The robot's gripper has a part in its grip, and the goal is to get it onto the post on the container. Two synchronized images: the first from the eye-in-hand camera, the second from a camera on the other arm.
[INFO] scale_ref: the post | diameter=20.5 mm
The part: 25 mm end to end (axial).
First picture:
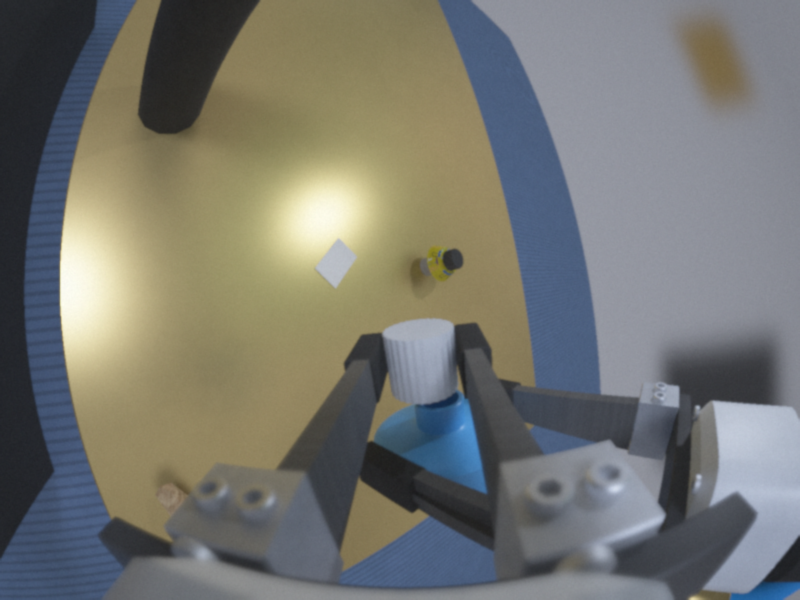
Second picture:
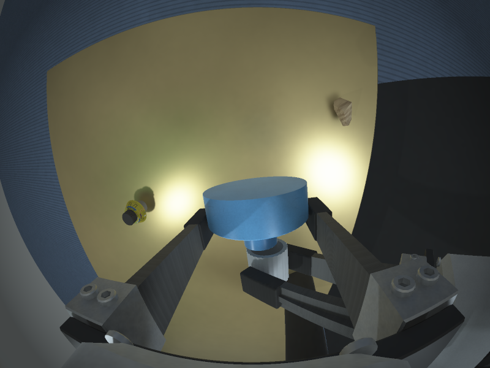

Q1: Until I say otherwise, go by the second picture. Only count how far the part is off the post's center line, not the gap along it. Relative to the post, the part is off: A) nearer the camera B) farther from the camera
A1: B

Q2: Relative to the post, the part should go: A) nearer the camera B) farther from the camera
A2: A

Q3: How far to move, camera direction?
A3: 3.7 mm toward the camera.

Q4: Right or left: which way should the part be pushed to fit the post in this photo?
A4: It should be pushed to the left.

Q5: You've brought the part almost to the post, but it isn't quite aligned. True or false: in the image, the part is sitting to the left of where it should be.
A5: False
